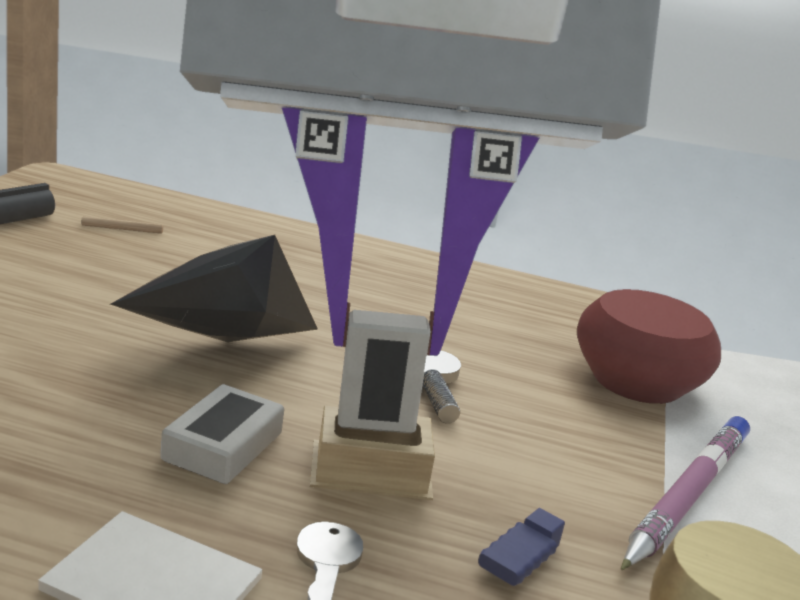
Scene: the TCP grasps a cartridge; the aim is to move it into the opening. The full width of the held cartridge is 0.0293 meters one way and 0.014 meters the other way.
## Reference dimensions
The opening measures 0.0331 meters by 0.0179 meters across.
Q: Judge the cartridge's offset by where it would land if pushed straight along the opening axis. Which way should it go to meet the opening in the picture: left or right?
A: Right
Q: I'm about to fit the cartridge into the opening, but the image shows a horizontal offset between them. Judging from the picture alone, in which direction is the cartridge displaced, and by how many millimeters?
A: Left, 1.1 mm.
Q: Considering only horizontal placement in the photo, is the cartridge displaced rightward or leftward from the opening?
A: It's displaced leftward.
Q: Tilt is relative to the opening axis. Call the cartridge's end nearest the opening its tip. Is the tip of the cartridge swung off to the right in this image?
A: Yes.
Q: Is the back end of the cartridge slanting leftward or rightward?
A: It slants leftward.
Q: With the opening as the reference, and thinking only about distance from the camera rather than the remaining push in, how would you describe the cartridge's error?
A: Further from the camera than the target
